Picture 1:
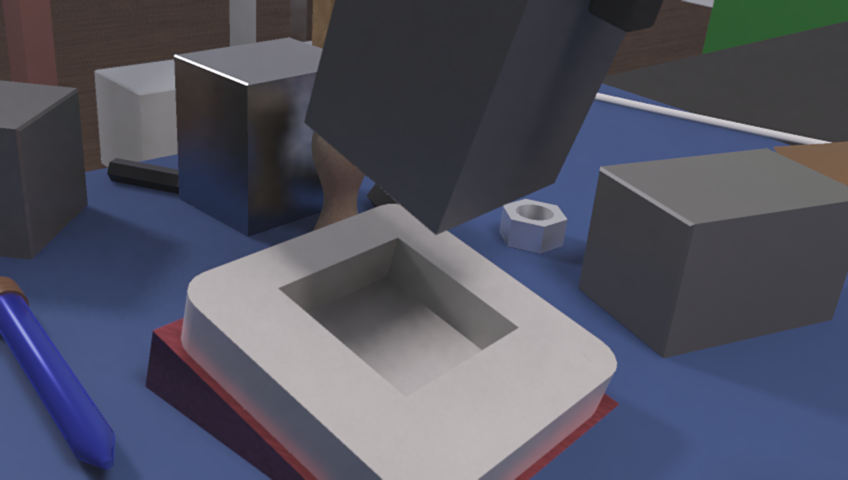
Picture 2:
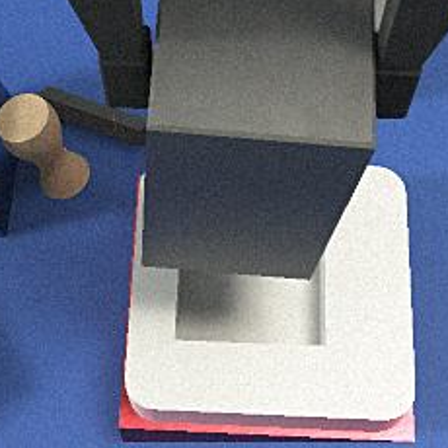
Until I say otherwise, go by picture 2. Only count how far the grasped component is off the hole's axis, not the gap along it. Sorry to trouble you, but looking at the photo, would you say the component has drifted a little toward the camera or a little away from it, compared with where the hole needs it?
away
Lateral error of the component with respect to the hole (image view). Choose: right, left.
Left
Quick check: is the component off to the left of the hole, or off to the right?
It's off to the left.
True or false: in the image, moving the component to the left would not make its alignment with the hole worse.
False
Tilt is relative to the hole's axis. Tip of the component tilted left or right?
Left
